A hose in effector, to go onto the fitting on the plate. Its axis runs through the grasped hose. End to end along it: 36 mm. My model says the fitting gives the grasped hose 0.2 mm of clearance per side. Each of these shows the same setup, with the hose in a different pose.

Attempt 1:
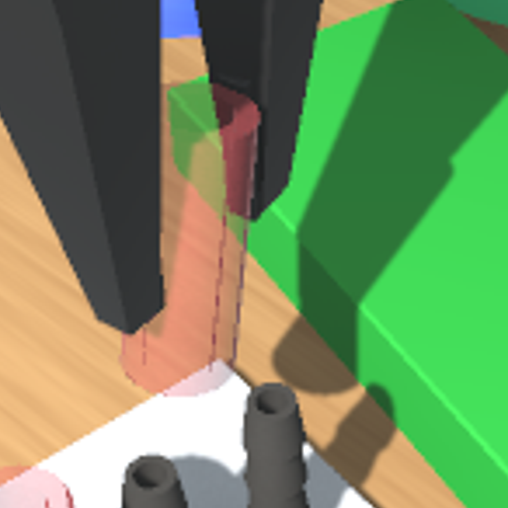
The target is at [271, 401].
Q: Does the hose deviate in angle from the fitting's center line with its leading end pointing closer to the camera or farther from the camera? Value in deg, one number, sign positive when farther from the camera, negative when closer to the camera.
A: -9
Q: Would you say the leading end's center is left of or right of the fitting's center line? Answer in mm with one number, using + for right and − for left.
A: -11
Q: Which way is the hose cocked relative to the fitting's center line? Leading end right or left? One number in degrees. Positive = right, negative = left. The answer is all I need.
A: -8
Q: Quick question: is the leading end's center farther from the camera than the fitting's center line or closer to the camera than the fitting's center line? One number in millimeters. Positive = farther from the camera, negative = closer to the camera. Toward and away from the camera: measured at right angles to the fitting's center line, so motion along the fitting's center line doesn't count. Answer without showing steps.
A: 4

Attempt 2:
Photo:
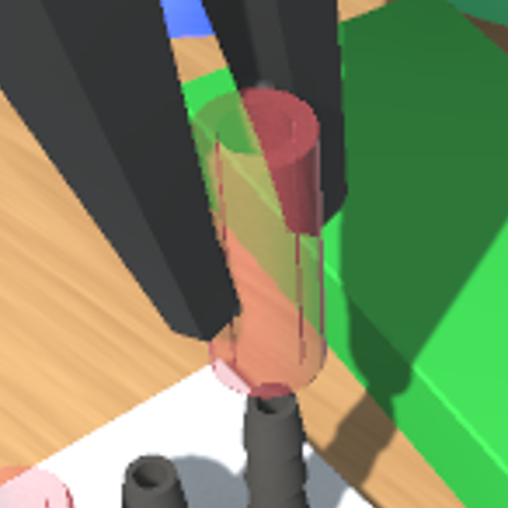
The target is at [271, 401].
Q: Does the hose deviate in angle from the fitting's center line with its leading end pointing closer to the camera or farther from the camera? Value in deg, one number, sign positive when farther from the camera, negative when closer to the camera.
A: 0
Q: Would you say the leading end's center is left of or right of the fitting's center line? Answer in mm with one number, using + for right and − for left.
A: 0
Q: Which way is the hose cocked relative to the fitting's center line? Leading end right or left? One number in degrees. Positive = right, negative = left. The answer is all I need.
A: 0
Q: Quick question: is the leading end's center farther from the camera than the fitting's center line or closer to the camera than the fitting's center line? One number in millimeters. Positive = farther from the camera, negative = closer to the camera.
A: 0

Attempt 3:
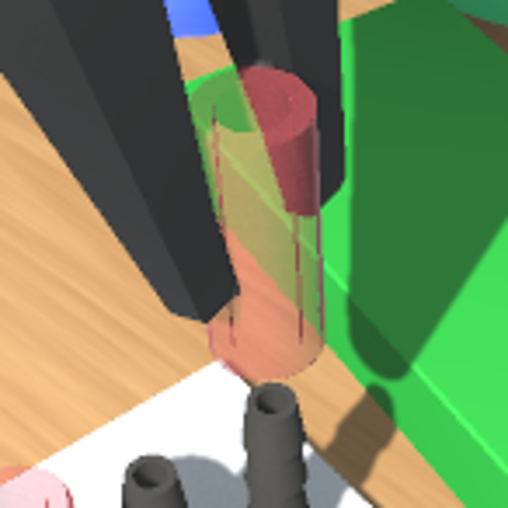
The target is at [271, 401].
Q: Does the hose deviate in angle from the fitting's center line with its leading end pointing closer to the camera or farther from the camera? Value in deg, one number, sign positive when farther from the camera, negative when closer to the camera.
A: 0
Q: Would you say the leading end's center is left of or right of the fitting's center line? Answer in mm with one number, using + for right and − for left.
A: 0
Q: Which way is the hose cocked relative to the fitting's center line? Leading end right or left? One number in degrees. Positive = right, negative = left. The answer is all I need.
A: 0
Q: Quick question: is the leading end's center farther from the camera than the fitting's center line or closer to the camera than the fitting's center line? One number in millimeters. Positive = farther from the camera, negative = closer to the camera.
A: 0
